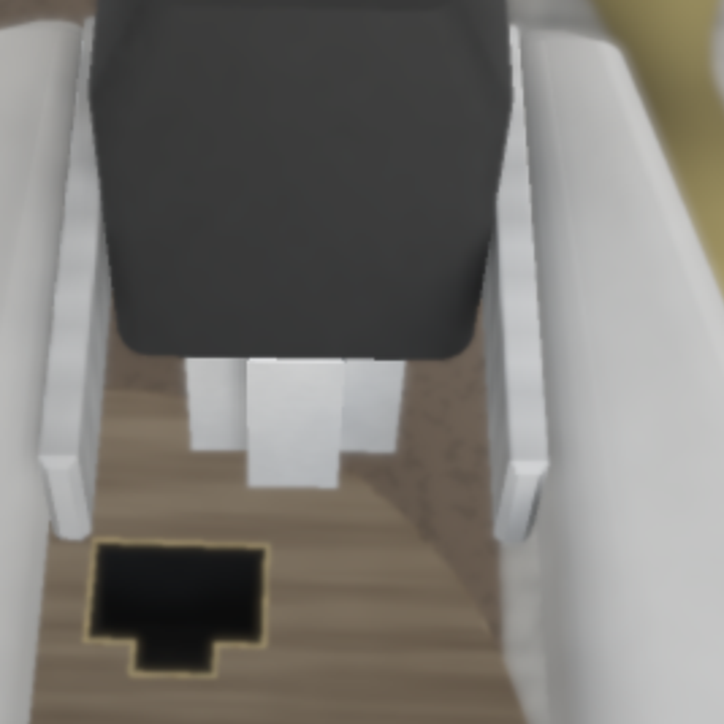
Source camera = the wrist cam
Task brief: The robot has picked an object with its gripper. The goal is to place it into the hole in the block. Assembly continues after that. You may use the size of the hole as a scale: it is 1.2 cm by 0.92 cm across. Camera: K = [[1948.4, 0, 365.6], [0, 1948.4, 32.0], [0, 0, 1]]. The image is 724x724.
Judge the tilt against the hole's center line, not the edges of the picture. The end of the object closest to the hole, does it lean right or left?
It leans right.
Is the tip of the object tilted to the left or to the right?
The tip is tilted to the right.
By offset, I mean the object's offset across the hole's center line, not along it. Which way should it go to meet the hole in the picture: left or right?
Left
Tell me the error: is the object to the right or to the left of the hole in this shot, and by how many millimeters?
To the right, 6.8 millimeters
